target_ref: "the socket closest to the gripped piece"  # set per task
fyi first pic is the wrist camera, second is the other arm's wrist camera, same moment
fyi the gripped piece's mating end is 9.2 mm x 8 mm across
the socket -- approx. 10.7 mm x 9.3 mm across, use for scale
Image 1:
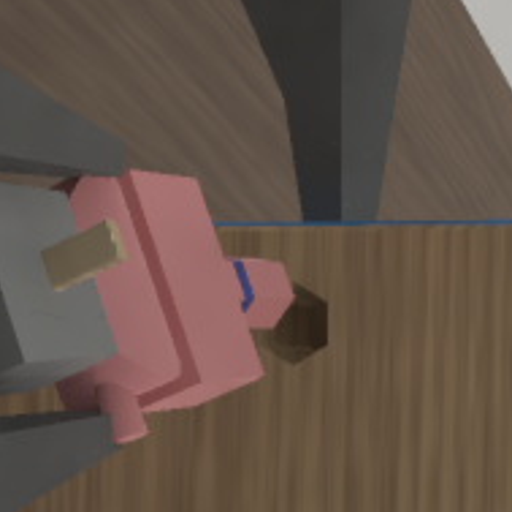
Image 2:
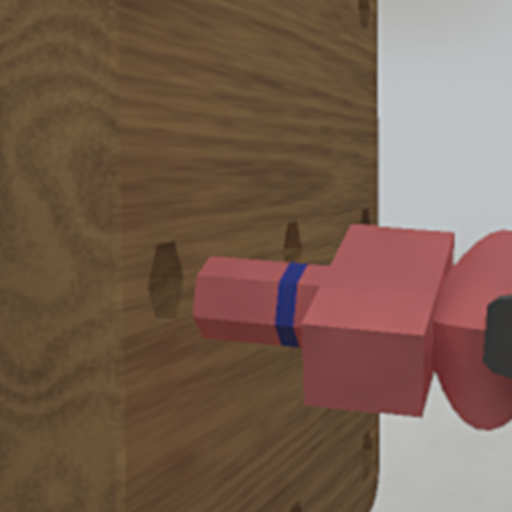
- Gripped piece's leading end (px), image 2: (205, 296)
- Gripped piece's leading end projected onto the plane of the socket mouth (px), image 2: (153, 295)
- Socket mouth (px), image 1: (293, 323)
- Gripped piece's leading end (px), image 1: (263, 292)
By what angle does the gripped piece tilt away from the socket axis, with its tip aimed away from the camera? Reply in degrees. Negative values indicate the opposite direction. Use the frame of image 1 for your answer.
-4.0
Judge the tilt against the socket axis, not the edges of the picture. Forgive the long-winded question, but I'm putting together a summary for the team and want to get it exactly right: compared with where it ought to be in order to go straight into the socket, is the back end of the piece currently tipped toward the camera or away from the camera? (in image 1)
Away
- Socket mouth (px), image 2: (166, 282)
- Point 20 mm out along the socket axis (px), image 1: (215, 319)
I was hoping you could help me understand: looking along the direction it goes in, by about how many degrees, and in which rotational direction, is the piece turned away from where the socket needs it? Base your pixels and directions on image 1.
21.6° counterclockwise
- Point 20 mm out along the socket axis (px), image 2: (331, 285)
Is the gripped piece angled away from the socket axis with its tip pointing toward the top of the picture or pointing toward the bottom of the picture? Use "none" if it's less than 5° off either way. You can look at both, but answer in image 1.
none
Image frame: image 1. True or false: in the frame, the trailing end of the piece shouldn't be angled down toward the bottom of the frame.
True
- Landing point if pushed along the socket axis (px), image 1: (285, 294)
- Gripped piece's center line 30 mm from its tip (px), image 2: (471, 321)
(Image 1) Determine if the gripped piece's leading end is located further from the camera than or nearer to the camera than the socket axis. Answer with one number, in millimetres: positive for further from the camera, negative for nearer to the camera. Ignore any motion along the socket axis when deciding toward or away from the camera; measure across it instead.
1.4
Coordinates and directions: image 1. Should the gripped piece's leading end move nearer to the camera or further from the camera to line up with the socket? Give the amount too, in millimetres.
Nearer, 1.4 mm
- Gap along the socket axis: 6.2 mm
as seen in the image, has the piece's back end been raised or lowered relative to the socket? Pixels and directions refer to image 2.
it's been lowered.
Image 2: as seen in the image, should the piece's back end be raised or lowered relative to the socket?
it should be raised.
